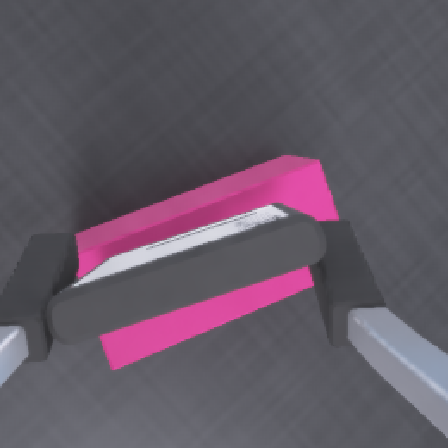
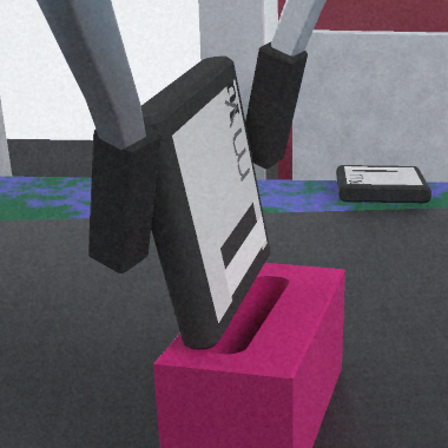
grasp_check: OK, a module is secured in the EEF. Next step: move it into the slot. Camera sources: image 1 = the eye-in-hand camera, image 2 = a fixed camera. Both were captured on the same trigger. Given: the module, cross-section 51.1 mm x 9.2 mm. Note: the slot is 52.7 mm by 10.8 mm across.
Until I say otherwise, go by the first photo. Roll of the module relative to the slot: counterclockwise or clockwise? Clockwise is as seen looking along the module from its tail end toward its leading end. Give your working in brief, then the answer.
Across its leading end, its midline runs from [108, 276] to [285, 217]
Matched to the slot, that would run from [109, 279] to [284, 214]
So it's rolled about 2° clockwise
Answer: Clockwise

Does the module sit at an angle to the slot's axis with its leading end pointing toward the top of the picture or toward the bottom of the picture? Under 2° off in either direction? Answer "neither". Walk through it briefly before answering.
Leading end at [197, 246]
50 mm back along its center line: [187, 276]
If it were straight, that would be at [239, 296]
The difference has a component of 21.5 px toward the top of the picture
At about 5.53 px/mm, that's 21.5 / 5.53 = 3.9 mm
Its tail end leans asin(3.9 / 50) = 4° that way, so its leading end points toward the bottom of the picture
Answer: Down

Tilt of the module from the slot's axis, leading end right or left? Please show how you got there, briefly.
Leading end at [197, 246]
50 mm back along its center line: [187, 276]
If it were straight, that would be at [239, 296]
The difference has a component of 50.4 px left
At about 5.44 px/mm, that's 50.4 / 5.44 = 9.3 mm
Its tail end leans asin(9.3 / 50) = 11° that way, so its leading end points right
Answer: Right

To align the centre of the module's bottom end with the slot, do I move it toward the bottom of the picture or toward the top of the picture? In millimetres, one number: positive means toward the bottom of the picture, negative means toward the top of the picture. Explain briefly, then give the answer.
Leading end at [197, 246], slot at [208, 255]
Gap along the axis ≈ 4.1 mm
Pushed straight in, it lands at [195, 243]
Its miss has a component of 12.1 px toward the top of the picture
Scale that way ≈ 3.77 px/mm
Offset = 12.1 / 3.77 = 3.2 mm
Answer: 3.2

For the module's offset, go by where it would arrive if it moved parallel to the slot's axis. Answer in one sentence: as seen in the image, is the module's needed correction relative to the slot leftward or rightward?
Its needed correction is rightward.

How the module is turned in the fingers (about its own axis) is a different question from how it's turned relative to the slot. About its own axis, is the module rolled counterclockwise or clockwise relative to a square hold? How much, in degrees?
15° counterclockwise
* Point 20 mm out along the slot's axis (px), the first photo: [222, 272]
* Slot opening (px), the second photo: [250, 310]
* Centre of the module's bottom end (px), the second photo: [231, 297]
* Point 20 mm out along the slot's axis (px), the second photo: [248, 236]
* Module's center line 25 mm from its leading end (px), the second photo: [210, 206]
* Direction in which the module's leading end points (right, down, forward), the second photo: [0.14, 0.84, 0.52]
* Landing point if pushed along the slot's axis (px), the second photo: [232, 312]

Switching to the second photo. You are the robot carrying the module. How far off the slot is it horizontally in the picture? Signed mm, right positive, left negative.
-4.6 mm
